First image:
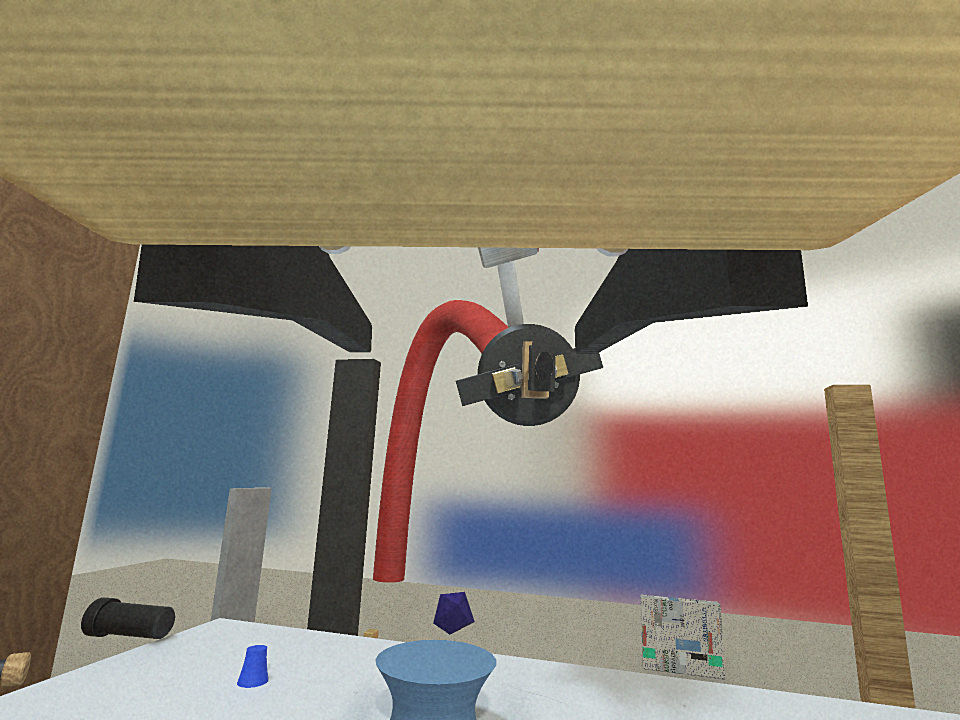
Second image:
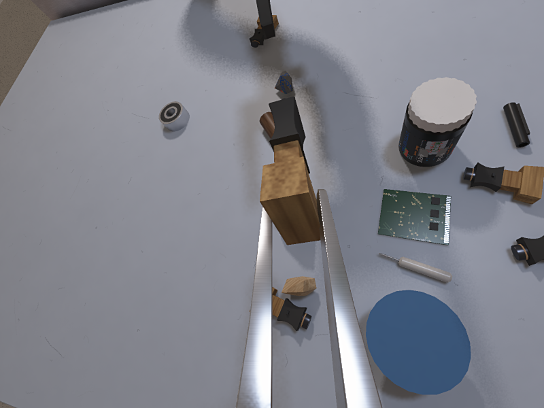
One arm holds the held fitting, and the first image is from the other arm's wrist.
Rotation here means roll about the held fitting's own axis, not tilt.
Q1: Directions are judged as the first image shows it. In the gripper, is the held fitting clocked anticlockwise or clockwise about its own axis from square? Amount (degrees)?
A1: Clockwise, 17.1°
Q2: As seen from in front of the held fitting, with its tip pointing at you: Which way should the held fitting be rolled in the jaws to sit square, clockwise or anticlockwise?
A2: Anticlockwise
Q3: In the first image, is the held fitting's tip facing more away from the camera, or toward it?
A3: Toward
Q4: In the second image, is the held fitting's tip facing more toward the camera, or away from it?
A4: Away
